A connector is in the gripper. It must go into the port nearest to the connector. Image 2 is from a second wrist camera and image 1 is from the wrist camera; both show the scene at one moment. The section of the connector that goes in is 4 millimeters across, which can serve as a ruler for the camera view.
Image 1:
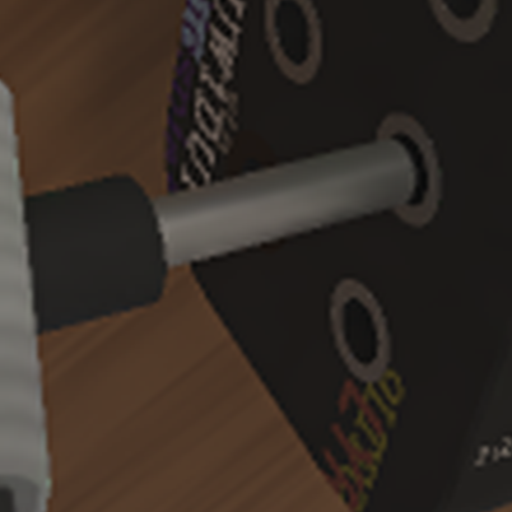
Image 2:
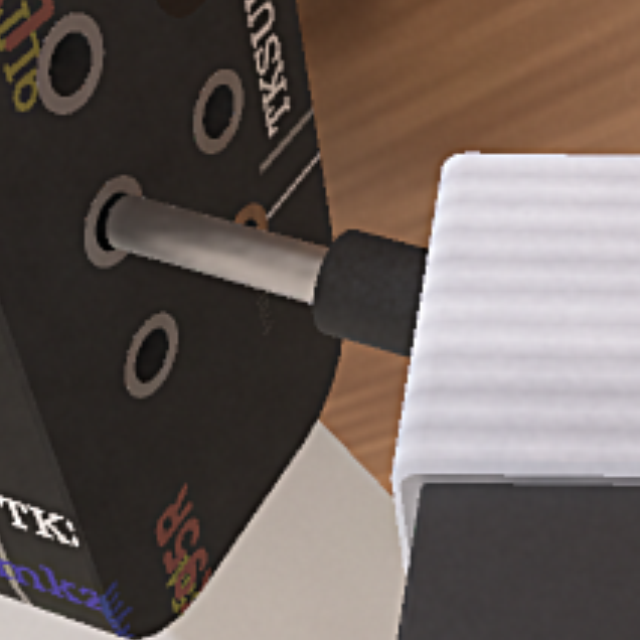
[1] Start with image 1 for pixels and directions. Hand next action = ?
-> It's lined up and straight, so guide it straight in.

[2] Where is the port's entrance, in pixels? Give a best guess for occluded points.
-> (407, 169)

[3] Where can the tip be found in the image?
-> (403, 169)

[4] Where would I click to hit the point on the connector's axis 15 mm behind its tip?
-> (182, 227)

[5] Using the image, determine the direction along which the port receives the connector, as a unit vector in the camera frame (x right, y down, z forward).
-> [0.94, -0.20, 0.26]

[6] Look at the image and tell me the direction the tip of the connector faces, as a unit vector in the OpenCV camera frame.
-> [0.94, -0.21, 0.26]

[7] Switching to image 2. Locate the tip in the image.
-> (117, 219)

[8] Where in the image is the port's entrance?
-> (114, 221)

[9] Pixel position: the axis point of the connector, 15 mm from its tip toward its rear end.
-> (301, 270)

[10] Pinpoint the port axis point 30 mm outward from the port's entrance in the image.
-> (497, 327)

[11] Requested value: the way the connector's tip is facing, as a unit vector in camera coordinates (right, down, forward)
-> [-0.94, -0.23, 0.25]

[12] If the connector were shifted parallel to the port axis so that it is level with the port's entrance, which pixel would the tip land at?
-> (115, 218)

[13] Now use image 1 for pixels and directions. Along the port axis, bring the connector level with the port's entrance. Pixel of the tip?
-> (405, 168)

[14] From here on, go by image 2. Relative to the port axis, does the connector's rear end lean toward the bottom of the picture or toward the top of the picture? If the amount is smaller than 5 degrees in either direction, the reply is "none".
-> none
